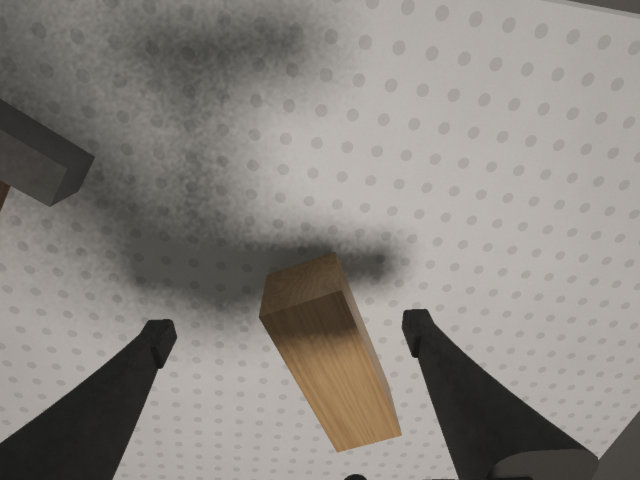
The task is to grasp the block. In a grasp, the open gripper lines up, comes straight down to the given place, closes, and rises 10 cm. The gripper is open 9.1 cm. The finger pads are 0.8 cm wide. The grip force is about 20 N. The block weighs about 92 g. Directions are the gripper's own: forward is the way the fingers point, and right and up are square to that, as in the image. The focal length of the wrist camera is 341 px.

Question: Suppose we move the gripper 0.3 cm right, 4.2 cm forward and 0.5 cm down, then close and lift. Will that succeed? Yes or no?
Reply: Yes
